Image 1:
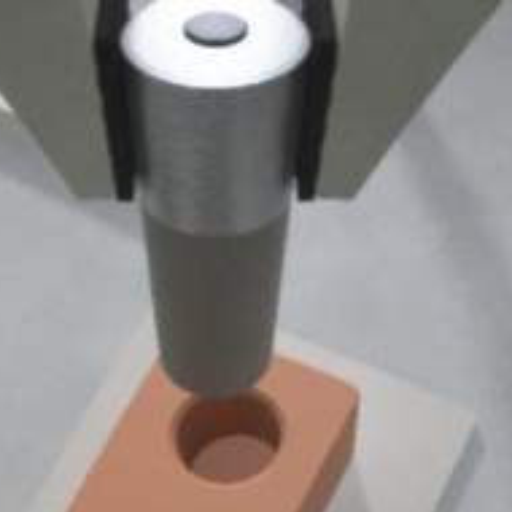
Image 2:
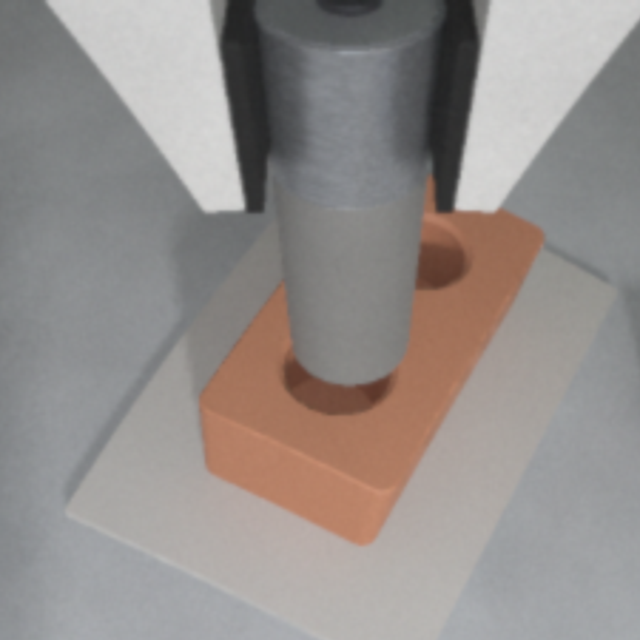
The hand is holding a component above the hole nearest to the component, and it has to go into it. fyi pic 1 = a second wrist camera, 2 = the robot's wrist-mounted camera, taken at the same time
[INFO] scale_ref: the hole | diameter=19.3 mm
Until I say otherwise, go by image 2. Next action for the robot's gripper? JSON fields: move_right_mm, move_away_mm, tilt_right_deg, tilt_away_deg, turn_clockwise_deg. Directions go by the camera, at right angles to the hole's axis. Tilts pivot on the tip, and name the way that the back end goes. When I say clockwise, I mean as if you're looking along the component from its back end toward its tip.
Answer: {"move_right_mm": -1.1, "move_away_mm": 6.4, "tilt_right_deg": 6, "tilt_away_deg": 1, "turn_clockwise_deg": 0}
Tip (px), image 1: [215, 352]
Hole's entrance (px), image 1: [227, 434]
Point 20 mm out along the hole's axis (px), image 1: [214, 380]
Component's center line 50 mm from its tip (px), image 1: [215, 133]
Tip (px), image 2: [349, 338]
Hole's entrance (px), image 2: [338, 365]
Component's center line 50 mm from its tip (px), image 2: [349, 105]
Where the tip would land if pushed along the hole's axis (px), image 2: [338, 395]
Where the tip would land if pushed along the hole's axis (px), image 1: [226, 403]
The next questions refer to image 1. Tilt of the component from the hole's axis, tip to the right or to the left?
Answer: Left
